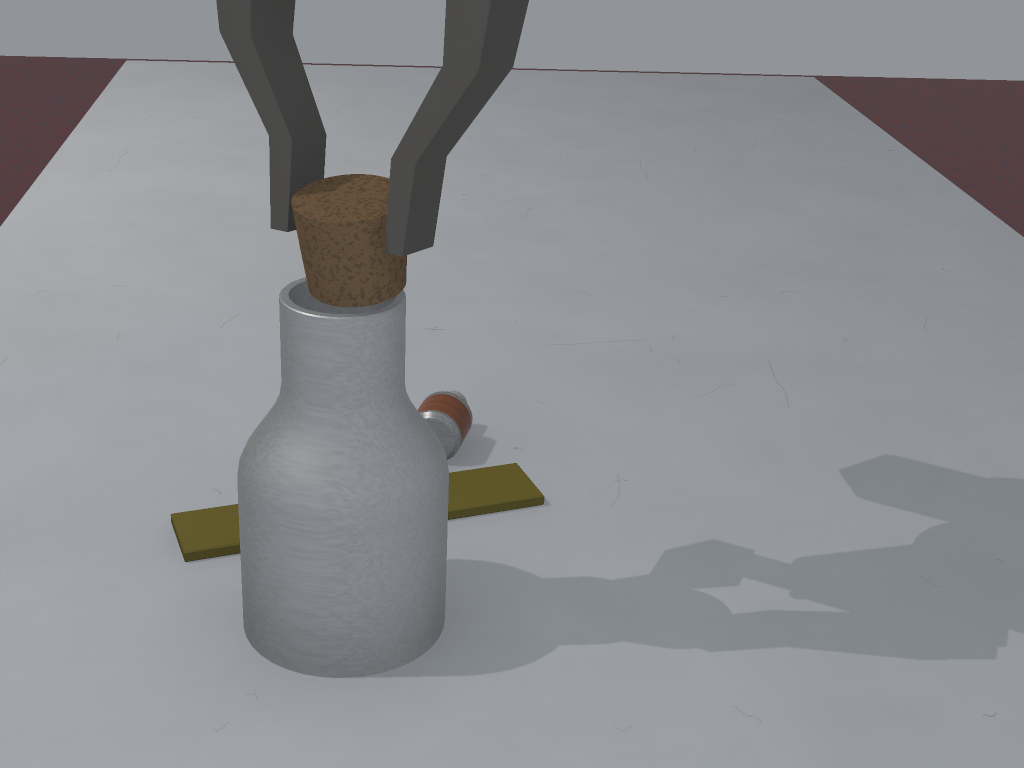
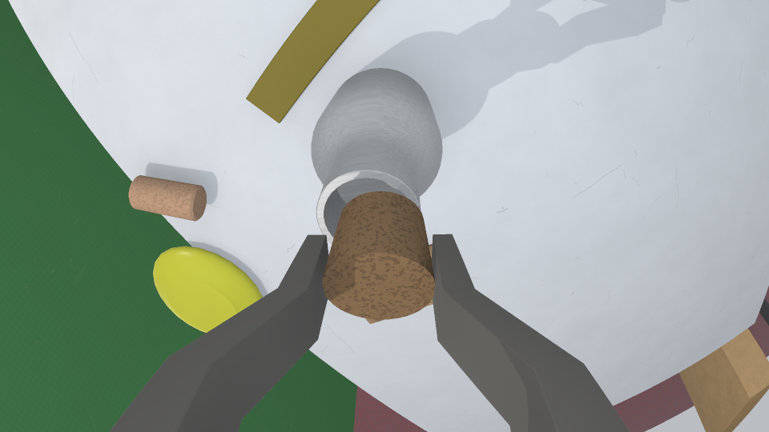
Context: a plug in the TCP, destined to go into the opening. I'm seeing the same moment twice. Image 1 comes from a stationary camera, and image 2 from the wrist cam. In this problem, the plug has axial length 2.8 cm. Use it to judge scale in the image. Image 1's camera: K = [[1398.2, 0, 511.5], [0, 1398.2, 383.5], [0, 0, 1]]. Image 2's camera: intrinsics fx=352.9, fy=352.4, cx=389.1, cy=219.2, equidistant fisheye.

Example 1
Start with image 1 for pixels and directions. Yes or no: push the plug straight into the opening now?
No. Swing the plug's rear end 5° right and 7° away from the camera, pivoting on its leading end. Move the plug 4 mm left and 2 mm away from the camera. Then slide it straight in.
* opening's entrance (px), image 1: [342, 294]
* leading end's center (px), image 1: [357, 283]
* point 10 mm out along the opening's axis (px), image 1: [342, 263]
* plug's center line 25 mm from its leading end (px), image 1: [350, 207]
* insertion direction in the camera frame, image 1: [-0.04, 0.91, 0.41]
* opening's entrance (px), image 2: [368, 218]
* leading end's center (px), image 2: [381, 224]
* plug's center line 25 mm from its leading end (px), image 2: [379, 281]
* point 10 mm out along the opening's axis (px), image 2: [366, 234]
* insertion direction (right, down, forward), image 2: [0.02, -0.56, 0.83]
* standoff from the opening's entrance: 4 mm
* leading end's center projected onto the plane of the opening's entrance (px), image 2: [382, 217]
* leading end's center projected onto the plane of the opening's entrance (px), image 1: [357, 297]

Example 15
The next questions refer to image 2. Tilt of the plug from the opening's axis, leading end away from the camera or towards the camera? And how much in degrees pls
towards, 9°
